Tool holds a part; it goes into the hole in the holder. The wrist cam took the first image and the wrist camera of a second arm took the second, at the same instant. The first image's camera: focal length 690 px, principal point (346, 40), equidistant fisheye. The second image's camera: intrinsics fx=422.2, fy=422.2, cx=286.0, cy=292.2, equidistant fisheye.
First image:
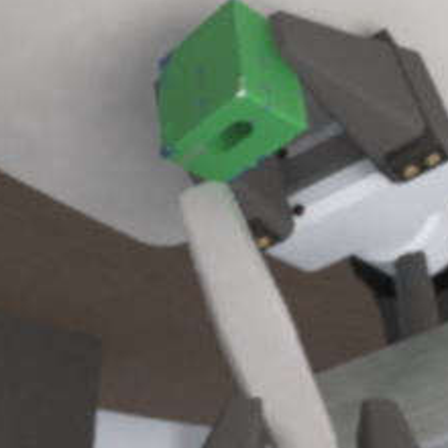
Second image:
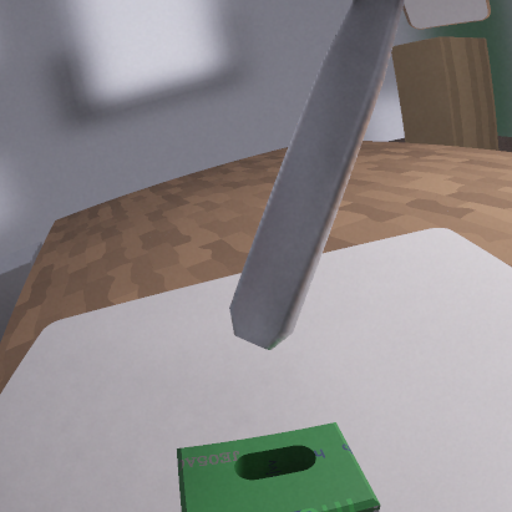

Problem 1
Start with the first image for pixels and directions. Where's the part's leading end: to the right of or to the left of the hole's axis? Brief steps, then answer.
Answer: Leading end at (200, 189), hole at (229, 138)
Gap along the axis ≈ 19.4 mm
Pushed straight in, it lands at (196, 123)
Its miss has a component of 32.3 px to the left
Scale that way ≈ 4.08 px/mm
Offset = 32.3 / 4.08 = 7.9 mm
Final answer: left
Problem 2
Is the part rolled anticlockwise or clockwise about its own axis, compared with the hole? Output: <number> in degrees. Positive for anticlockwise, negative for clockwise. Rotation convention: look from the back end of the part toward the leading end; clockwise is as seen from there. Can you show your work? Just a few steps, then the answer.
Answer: Across its leading end, its midline runs from (185, 194) to (215, 183)
Matched to the hole, that would run from (191, 201) to (210, 177)
So it's rolled about 35° clockwise
Final answer: -35
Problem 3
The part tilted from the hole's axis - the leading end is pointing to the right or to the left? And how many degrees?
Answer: left, 8 deg
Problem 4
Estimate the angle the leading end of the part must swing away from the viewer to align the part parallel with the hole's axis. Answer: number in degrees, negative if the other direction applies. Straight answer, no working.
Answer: -28
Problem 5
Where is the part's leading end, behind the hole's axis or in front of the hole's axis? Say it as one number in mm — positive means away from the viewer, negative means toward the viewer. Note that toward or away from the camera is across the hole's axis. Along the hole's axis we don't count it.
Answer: -6.3
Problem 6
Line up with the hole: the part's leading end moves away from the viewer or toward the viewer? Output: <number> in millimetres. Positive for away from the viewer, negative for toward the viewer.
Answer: +6.3
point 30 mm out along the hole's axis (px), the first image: (241, 241)
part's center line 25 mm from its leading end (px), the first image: (221, 245)
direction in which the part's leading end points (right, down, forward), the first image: [-0.35, -0.24, 0.91]
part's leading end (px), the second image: (252, 342)
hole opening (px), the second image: (275, 462)
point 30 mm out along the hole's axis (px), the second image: (268, 310)
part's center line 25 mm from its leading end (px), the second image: (303, 202)
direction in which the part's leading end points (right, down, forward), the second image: [-0.34, 0.94, 0.07]
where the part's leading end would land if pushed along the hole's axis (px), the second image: (258, 426)
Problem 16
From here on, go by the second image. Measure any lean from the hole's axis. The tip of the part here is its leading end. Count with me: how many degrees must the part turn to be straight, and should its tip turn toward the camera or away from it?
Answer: 18 degrees, away from the camera.
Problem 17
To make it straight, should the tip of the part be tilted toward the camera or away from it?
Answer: The tip should be tilted 18° away from the camera.
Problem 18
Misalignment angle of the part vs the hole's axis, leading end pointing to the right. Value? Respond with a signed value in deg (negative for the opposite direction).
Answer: -22
